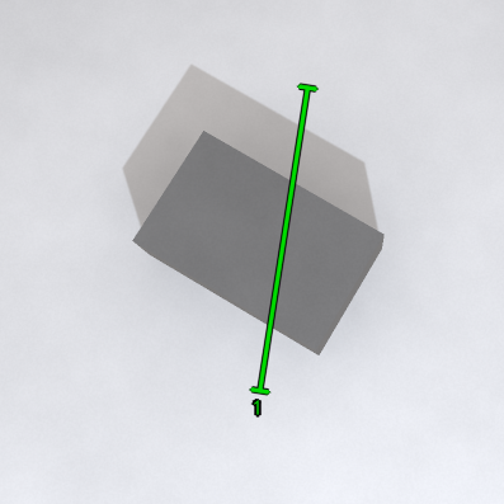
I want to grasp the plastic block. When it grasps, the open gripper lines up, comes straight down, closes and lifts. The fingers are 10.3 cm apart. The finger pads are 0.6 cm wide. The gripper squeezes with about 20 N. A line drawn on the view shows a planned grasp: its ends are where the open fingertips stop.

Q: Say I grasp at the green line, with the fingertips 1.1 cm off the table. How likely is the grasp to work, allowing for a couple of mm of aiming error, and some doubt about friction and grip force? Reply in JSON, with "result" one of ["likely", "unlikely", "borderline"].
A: {"result": "likely"}
